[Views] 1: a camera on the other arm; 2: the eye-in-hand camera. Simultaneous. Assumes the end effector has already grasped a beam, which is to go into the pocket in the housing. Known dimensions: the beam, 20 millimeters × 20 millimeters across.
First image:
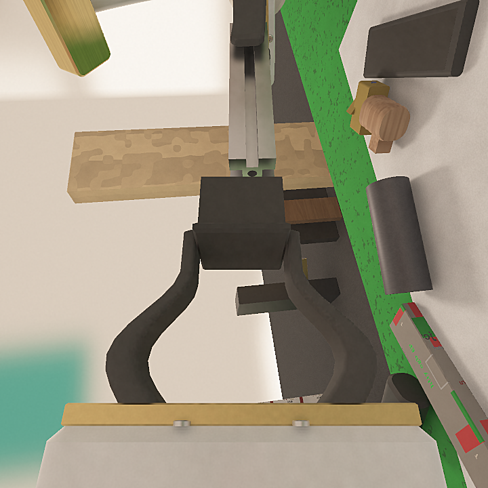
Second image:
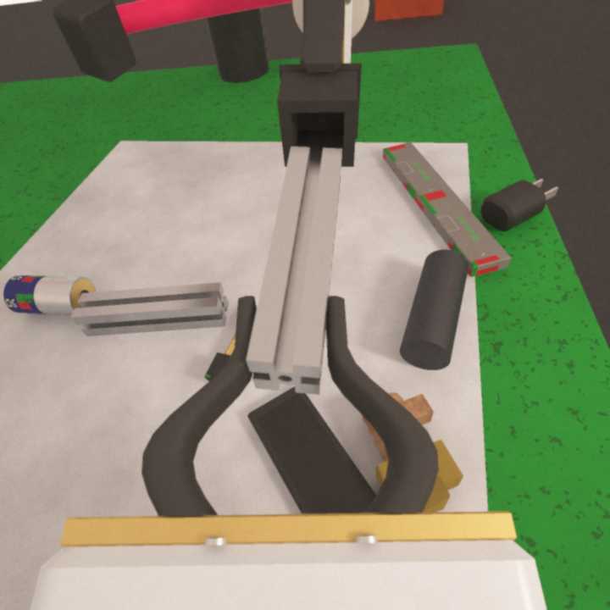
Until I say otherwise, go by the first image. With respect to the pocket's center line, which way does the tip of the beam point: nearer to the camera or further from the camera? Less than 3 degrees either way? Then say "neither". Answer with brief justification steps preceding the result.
Tip at (252, 173)
50 mm back along its center line: (250, 94)
If it were straight, that would be at (250, 97)
The difference has a component of 3.4 px nearer to the camera
At about 1.68 px/mm, that's 3.4 / 1.68 = 2.0 mm
Its back end leans asin(2.0 / 50) = 2° that way, so its tip points further from the camera
So: neither
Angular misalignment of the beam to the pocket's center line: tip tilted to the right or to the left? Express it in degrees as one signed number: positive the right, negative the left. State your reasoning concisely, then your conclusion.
Tip at (252, 173)
50 mm back along its center line: (250, 94)
If it were straight, that would be at (250, 97)
The difference has a component of 0.9 px to the left
At about 1.95 px/mm, that's 0.9 / 1.95 = 0.5 mm
Its back end leans asin(0.5 / 50) = 1° that way, so its tip points to the right
So: 1
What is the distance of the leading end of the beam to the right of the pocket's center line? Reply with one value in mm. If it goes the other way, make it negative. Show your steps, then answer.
Tip at (252, 173), pocket at (241, 200)
Gap along the axis ≈ 14.6 mm
Pushed straight in, it lands at (252, 200)
Its miss has a component of 11.1 px to the right
Scale that way ≈ 2.35 px/mm
Offset = 11.1 / 2.35 = 4.7 mm
So: 4.7
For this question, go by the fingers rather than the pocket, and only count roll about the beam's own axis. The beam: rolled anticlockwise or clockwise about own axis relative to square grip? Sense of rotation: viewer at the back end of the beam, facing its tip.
Anticlockwise
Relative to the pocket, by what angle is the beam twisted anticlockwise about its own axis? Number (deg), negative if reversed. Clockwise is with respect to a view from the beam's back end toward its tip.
-2
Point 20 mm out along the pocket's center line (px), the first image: (241, 164)
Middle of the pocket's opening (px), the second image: (318, 136)
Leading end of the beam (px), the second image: (316, 168)
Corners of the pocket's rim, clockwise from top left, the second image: (290, 112), (344, 112), (343, 157), (294, 157)
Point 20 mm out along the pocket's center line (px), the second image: (315, 168)
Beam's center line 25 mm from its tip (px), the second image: (310, 212)
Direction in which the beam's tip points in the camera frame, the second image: [0.12, -0.83, 0.54]
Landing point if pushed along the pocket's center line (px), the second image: (318, 146)
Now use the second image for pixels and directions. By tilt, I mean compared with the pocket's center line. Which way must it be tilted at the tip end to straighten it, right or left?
left
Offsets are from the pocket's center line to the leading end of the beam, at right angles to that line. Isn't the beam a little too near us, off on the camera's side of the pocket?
No
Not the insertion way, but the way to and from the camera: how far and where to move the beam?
4.7 mm closer to the camera
